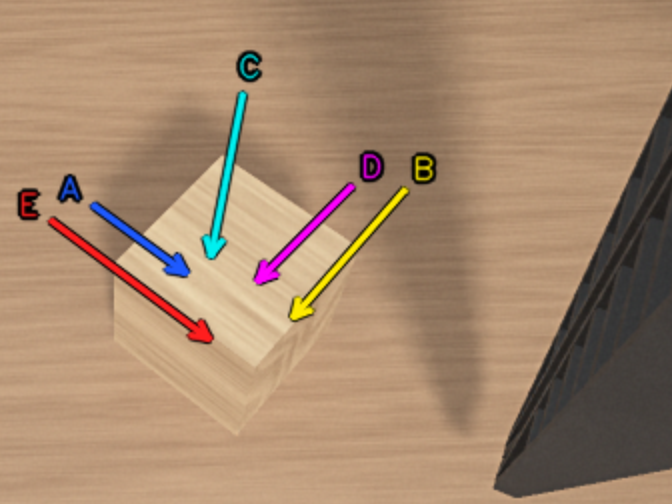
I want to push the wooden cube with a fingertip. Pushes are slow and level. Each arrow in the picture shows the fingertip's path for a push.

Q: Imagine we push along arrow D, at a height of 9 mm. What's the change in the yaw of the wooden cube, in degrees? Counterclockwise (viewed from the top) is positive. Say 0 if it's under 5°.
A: 0
